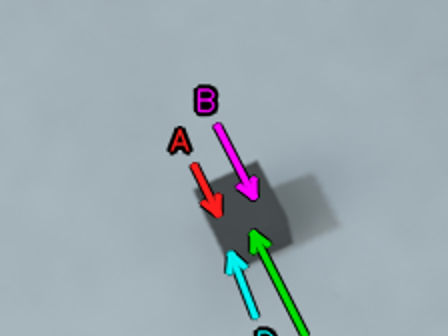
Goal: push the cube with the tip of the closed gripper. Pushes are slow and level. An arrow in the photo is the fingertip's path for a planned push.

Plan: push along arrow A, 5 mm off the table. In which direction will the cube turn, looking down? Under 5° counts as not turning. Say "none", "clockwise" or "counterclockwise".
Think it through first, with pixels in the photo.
The push goes from (194, 165) to (218, 213).
In the photo, it goes mostly down.
The center of mass is at (244, 217). Projected to the push's height, it's at (247, 224).
The push's line passes left of the center of mass.
Pushing down, left of the center of mass, turns it counterclockwise.
Answer: counterclockwise
